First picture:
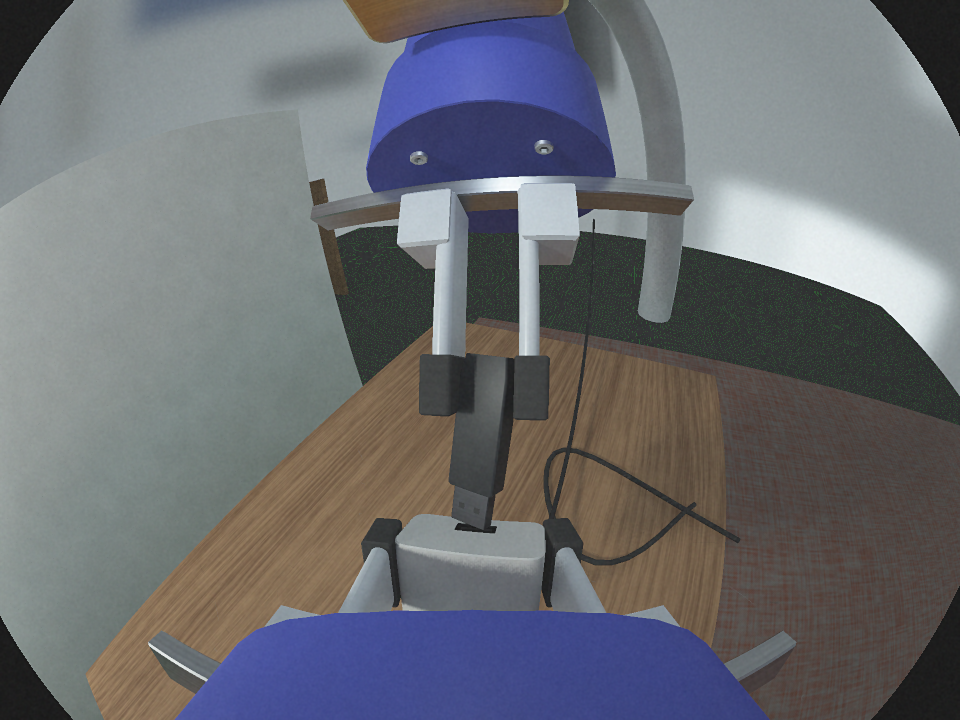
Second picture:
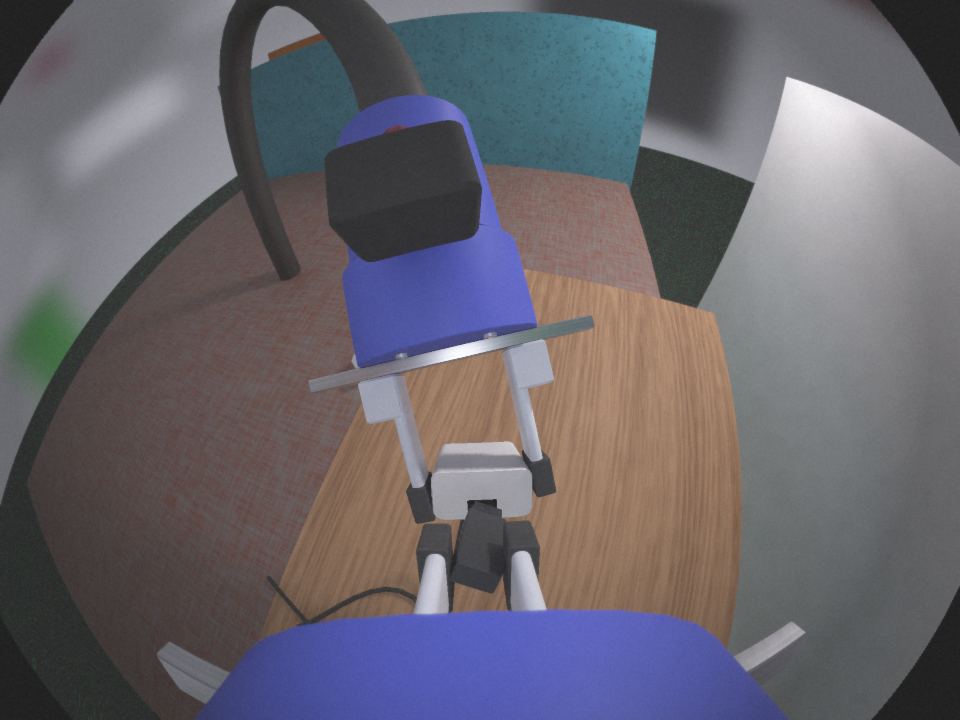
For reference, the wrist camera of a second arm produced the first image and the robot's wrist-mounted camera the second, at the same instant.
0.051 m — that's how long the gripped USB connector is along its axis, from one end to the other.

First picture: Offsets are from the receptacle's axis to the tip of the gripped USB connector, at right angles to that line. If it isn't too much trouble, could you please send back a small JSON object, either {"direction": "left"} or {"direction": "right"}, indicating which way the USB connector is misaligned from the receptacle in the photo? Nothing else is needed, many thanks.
{"direction": "left"}
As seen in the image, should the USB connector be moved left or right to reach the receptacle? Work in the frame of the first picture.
Right
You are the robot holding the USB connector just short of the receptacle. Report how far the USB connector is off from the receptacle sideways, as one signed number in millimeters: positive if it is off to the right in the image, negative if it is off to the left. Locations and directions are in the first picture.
-1.5 mm
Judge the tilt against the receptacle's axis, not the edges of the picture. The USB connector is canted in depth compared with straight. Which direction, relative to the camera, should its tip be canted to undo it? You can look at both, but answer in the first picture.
Toward the camera
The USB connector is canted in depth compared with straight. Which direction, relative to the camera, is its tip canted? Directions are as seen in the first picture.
Away from the camera
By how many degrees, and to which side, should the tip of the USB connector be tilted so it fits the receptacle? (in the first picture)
7° to the right
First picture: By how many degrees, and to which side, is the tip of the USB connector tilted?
7° to the left
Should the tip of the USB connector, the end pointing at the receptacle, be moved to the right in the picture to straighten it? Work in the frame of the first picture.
Yes
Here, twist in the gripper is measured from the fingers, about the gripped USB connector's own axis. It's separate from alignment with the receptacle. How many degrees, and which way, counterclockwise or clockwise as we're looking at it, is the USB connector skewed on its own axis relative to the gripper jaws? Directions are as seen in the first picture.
21 degrees clockwise
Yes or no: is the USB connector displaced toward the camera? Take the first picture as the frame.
No
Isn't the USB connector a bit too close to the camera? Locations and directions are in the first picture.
No
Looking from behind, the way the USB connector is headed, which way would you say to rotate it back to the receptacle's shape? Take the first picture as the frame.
Counterclockwise.
